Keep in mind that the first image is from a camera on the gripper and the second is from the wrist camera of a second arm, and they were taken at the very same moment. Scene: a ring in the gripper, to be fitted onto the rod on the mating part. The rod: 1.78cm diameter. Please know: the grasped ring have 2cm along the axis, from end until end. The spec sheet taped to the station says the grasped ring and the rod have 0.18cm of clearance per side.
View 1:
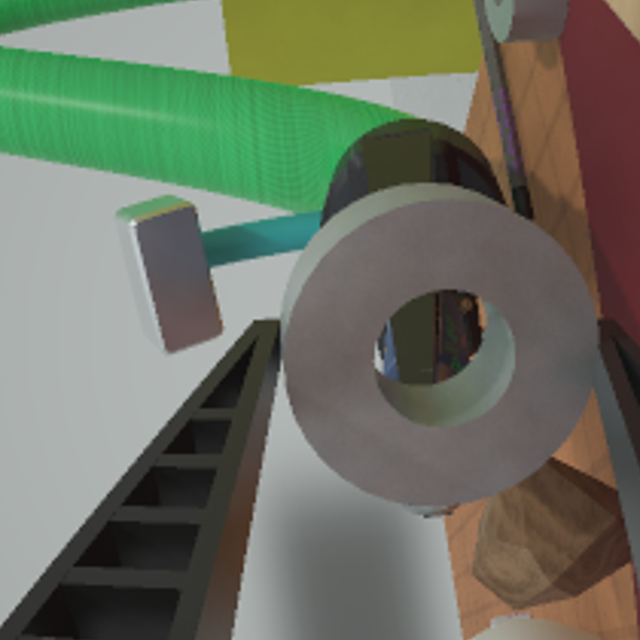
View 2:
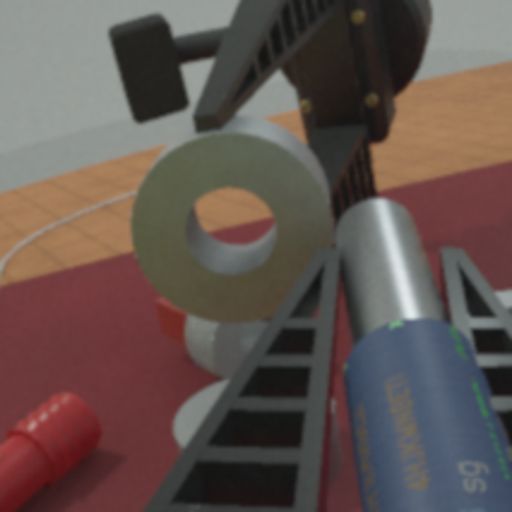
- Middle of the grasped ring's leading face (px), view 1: [423, 325]
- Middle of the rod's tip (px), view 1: [430, 478]
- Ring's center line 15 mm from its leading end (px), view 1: [439, 350]
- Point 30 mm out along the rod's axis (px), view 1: [432, 553]
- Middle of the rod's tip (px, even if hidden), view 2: [374, 231]
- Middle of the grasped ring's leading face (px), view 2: [230, 232]
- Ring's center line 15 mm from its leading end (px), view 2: [235, 212]
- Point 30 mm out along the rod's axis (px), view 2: [360, 176]
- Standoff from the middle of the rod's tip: 10.6 mm
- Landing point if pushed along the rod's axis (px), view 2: [228, 254]
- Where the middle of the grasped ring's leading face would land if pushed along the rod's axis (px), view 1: [423, 310]
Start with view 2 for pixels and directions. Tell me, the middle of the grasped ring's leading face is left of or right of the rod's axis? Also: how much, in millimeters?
32.6 mm left
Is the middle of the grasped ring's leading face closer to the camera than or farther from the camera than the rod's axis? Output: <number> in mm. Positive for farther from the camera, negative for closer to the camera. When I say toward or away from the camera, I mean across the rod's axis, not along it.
3.0
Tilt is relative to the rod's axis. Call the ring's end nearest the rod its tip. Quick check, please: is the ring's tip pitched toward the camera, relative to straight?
Yes
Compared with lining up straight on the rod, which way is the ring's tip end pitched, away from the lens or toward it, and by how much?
Toward the lens, 9.0°
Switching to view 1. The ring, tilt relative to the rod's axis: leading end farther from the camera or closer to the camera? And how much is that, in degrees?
0.4° closer
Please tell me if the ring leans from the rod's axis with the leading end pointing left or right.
Left
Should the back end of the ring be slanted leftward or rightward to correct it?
It should be slanted leftward.
